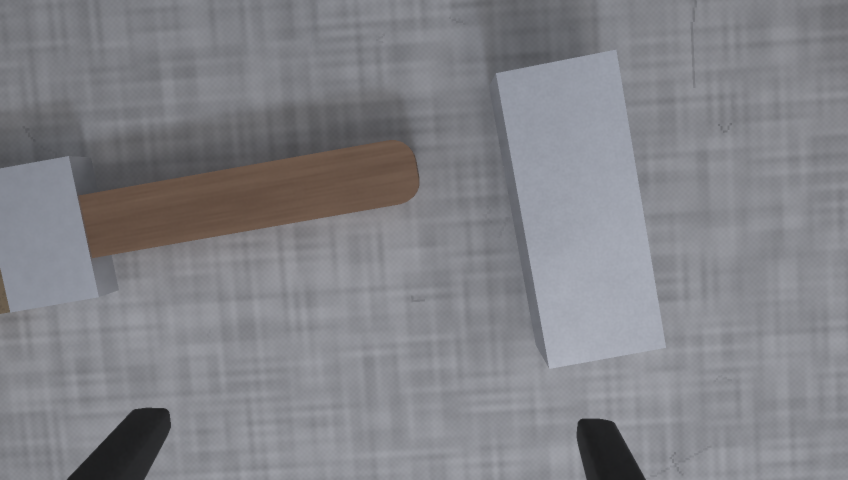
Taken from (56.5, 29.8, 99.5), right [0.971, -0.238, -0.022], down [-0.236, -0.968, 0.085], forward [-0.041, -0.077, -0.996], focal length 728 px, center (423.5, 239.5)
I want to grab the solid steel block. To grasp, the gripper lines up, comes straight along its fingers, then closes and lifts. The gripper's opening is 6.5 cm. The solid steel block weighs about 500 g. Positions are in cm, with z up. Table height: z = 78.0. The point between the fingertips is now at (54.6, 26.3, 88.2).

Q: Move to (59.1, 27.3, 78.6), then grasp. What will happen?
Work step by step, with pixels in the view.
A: Open fingertips: (433, 238) and (660, 242)
Their height above the table: 0.6 cm
Way in: clear.
The fingers overlap it by 2.3 cm from their tips.
Width at the pads: 3.1 cm
Once gripped, the pads press on it about 5° from head-on.
Weight: about 500 g
Center of mass: (572, 210)
The pads can hold that.
Answer: It's held firmly, and lifts cleanly.
